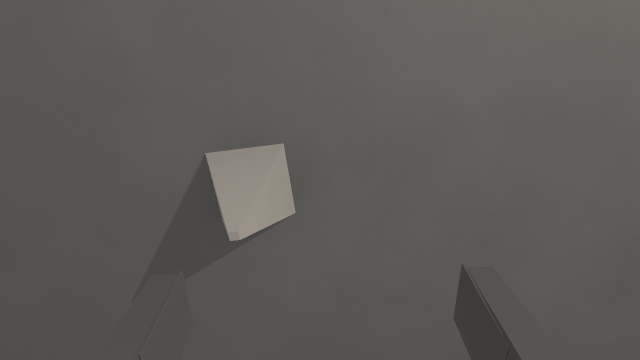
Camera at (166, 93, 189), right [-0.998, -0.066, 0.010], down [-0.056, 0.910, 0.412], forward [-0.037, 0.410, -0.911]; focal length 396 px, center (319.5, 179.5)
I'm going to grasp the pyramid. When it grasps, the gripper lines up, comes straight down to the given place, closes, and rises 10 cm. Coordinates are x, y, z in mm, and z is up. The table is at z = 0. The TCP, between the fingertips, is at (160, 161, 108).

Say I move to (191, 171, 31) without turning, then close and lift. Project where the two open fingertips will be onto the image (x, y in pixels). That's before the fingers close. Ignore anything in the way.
(170, 193) and (326, 189)

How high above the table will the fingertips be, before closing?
31 mm

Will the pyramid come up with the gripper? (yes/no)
yes
